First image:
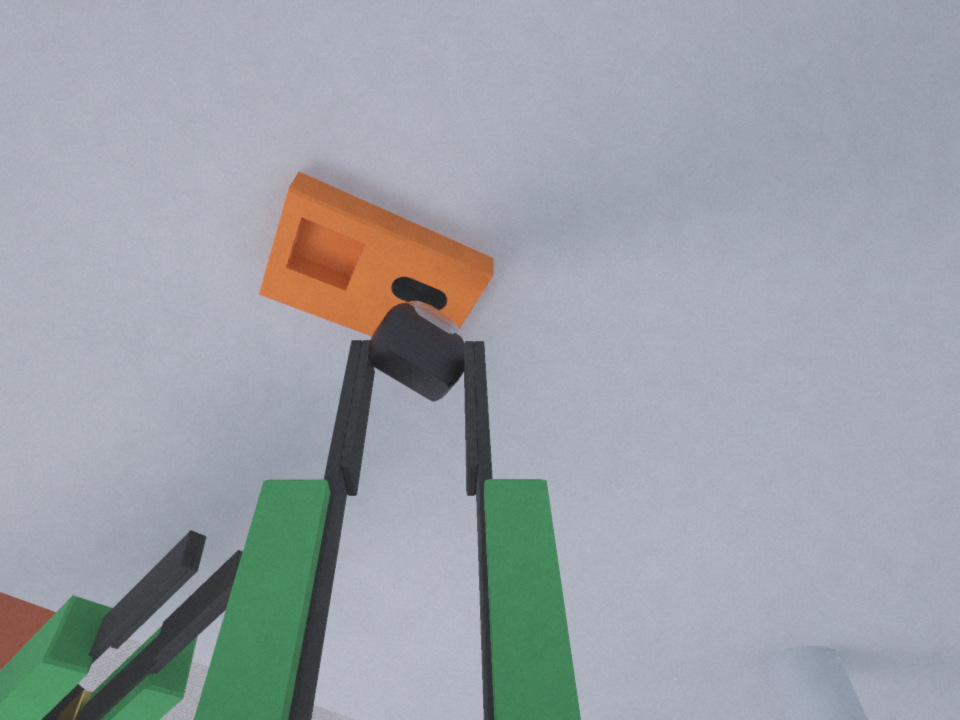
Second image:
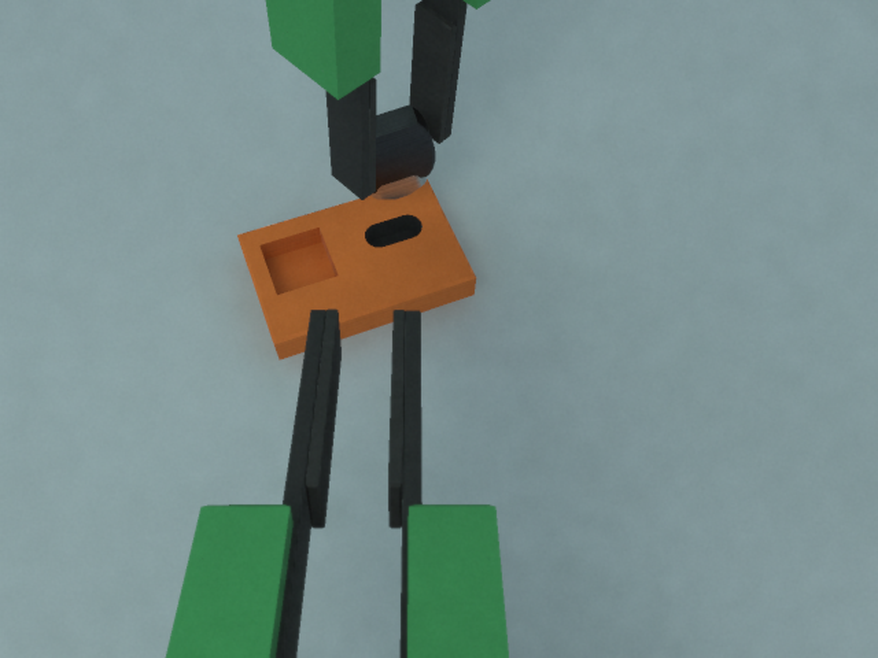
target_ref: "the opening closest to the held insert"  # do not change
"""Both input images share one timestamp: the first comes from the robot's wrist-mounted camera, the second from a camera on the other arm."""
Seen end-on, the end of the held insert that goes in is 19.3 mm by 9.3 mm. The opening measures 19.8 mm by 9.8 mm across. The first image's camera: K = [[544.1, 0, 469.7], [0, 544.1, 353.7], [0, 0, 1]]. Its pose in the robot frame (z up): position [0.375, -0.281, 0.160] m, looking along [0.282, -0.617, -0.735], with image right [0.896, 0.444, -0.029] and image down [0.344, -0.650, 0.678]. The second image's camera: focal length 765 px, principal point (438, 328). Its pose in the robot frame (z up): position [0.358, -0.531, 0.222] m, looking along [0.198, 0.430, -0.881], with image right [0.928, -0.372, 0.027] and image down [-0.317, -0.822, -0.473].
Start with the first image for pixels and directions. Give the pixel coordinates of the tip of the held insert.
(434, 313)

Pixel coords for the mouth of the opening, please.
(419, 294)

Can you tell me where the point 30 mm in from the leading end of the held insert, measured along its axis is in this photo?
(411, 371)

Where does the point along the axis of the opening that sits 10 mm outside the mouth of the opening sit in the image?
(416, 312)

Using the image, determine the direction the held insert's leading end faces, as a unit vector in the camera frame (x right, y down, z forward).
[0.16, -0.58, 0.80]

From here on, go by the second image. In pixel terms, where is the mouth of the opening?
(393, 230)

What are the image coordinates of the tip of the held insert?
(400, 192)

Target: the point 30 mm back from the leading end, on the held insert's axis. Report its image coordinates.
(381, 129)

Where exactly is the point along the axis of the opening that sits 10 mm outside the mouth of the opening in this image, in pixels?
(392, 212)

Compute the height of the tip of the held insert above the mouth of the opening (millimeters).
12.9 mm

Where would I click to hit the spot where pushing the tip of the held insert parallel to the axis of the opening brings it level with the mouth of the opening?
(401, 216)

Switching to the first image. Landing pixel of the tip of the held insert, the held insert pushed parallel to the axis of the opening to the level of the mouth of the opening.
(437, 289)

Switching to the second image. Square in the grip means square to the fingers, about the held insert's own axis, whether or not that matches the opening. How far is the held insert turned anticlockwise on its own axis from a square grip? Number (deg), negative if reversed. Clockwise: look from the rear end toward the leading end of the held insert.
-31

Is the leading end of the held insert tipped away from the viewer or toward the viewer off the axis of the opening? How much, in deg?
away, 1°

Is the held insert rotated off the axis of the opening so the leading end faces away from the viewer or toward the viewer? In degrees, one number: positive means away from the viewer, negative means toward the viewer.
1

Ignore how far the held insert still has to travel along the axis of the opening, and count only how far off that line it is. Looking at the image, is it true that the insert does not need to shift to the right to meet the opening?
Yes

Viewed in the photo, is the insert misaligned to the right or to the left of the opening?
Right

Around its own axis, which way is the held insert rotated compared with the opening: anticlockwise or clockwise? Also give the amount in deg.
clockwise, 6°

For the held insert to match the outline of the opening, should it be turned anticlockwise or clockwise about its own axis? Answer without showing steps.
anticlockwise

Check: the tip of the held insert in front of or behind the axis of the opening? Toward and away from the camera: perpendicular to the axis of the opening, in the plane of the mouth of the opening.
behind

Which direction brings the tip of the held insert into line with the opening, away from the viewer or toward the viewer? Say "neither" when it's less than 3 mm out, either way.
toward
